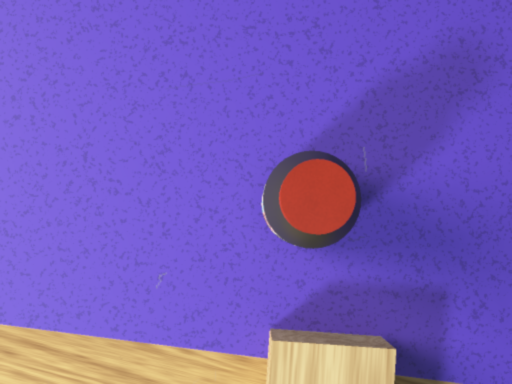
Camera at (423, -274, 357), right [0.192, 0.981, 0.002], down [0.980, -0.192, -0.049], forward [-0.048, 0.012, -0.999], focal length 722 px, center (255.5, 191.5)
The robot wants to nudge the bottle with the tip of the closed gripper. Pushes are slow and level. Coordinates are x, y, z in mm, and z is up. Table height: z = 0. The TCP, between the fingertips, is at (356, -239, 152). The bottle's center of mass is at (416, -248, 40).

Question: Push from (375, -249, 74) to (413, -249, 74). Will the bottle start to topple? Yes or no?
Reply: Yes
